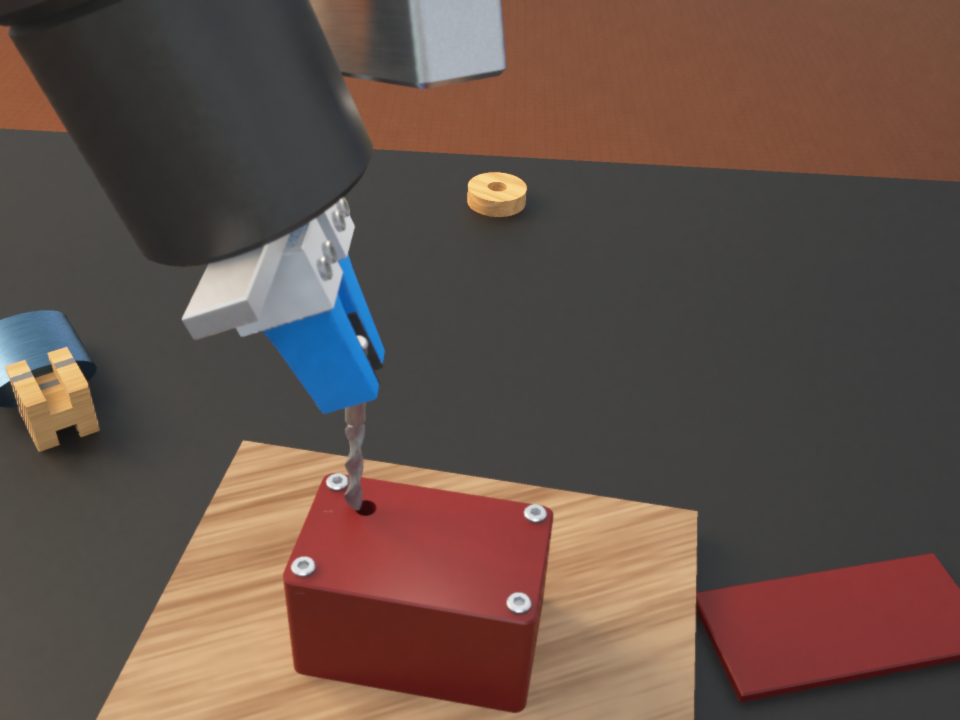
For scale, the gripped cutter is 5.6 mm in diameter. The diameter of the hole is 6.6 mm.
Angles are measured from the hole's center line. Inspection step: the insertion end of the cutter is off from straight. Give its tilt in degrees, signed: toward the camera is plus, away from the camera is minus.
-4°
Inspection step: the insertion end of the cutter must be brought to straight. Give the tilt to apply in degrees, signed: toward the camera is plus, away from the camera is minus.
4°
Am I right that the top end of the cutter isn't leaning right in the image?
No
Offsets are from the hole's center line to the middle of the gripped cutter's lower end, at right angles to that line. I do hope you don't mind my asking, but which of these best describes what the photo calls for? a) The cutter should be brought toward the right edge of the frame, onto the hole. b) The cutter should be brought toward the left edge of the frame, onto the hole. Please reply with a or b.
a
